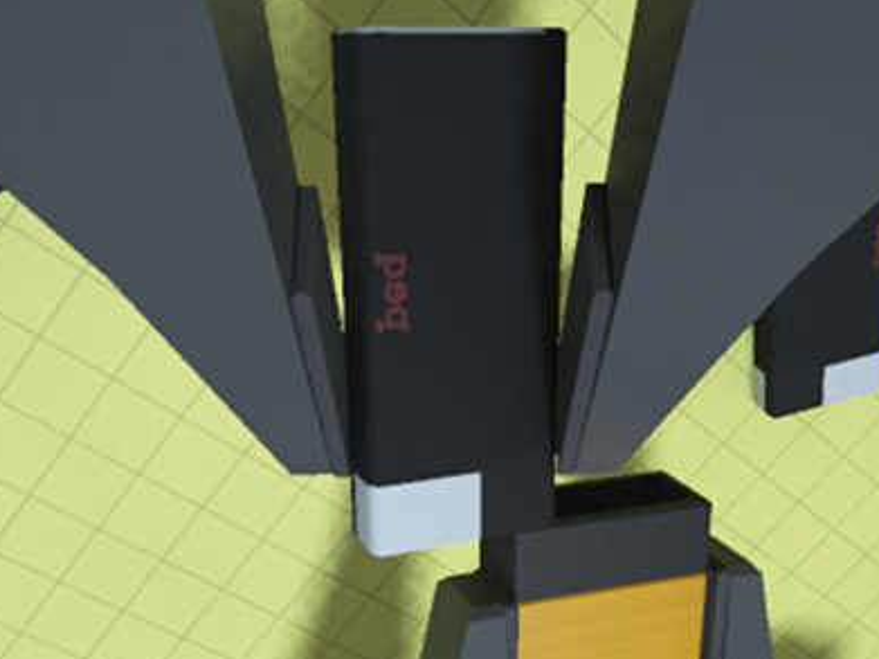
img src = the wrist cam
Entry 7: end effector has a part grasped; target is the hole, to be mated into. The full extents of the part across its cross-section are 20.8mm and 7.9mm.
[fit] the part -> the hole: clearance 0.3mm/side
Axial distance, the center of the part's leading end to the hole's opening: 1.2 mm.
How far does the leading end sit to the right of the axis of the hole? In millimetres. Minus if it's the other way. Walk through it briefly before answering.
Leading end at [454, 529], hole at [594, 497]
Gap along the axis ≈ 1.2 mm
Pushed straight in, it lands at [454, 539]
Its miss has a component of 139.4 px to the left
Scale that way ≈ 8.98 px/mm
Offset = 139.4 / 8.98 = 15.5 mm
=> -15.5

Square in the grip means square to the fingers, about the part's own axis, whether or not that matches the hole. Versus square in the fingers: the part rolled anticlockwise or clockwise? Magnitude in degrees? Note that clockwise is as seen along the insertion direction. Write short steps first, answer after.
Across its leading end, its midline runs from [364, 544] to [538, 515]
Square in the fingers, that would run from [360, 530] to [548, 528]
So it's rolled about 23° anticlockwise
=> 23 degrees anticlockwise

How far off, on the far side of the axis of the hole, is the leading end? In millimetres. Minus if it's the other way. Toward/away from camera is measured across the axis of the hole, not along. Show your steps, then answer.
Leading end at [454, 529], hole at [594, 497]
Gap along the axis ≈ 1.2 mm
Pushed straight in, it lands at [454, 539]
Its miss has a component of 44.9 px nearer to the camera
Scale that way ≈ 3.4 px/mm
Offset = 44.9 / 3.4 = 13.2 mm
=> -13.2

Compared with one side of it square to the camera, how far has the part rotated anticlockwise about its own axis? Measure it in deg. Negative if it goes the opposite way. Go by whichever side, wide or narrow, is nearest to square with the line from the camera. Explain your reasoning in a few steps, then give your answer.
Across its leading end, its midline runs from [364, 544] to [538, 515]
Square to the camera, that would run from [360, 530] to [548, 528]
So it's rolled about 23° anticlockwise
=> 23

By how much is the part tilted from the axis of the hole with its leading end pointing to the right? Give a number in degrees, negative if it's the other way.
0

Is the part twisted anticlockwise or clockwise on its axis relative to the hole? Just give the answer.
anticlockwise

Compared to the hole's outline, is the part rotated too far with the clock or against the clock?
against

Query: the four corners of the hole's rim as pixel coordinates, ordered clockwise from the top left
[495, 496], [658, 474], [695, 498], [523, 523]

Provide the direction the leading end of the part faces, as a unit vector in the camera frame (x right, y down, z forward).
[0.01, 0.93, 0.37]

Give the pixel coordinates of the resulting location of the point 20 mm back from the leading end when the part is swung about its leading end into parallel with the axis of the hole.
[452, 344]
